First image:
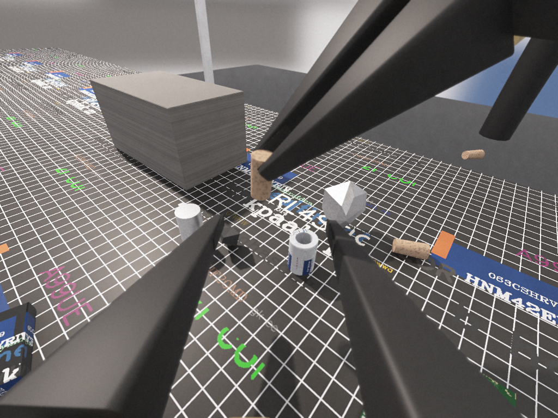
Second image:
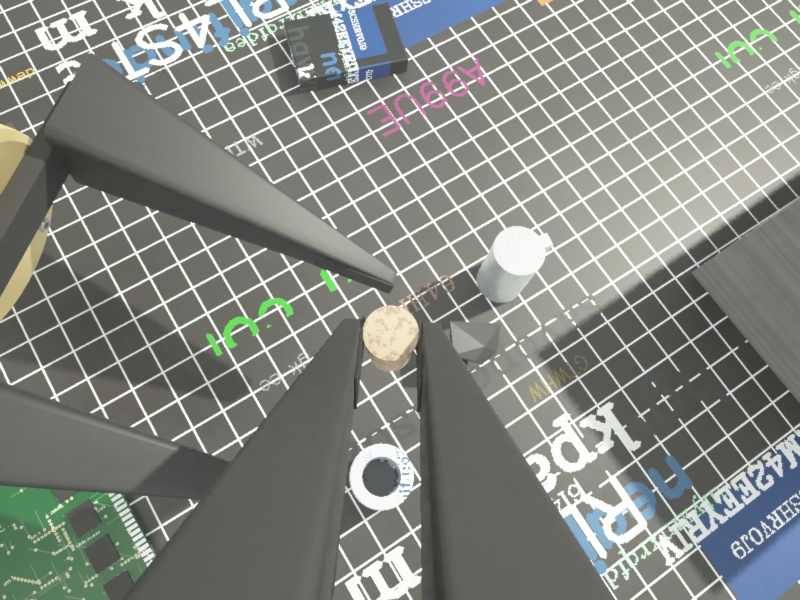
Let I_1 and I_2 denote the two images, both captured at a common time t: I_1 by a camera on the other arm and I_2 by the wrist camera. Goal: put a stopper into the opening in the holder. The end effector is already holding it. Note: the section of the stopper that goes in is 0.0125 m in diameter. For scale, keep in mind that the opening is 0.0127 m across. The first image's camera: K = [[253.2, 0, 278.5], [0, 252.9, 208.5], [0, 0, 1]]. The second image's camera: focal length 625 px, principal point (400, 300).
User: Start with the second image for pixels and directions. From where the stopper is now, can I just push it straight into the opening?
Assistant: No. Swing the stopper's rear end 3 degrees right and 4 degrees up in the image, pivoting on its tip. Shift the stopper 32 mm down in the image. Then slide it straight in.
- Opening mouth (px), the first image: (304, 238)
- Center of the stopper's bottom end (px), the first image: (260, 194)
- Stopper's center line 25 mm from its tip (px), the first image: (263, 156)
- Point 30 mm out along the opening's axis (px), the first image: (308, 204)
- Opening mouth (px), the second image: (381, 476)
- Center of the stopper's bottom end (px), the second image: (390, 350)
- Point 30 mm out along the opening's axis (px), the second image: (385, 472)
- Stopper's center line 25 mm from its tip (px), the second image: (390, 333)
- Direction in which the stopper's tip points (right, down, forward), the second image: [-0.02, 0.24, 0.97]
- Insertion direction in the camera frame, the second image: [-0.07, 0.30, 0.95]
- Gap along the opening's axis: 43 mm
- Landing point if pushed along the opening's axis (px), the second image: (383, 379)
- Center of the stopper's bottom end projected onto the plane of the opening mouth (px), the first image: (261, 246)

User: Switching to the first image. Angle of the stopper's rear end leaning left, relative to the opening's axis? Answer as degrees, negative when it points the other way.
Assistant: -4

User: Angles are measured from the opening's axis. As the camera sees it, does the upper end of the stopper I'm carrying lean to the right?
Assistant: Yes
